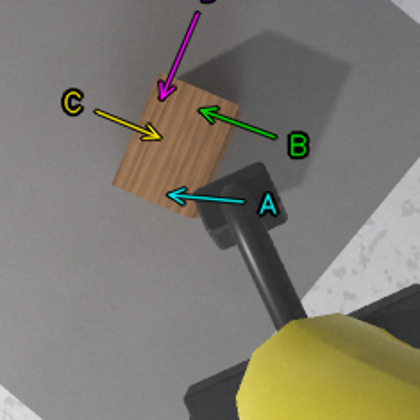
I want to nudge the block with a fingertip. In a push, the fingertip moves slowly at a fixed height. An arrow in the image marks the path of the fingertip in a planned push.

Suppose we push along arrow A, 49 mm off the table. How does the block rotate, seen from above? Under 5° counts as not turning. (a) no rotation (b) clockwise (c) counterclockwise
b
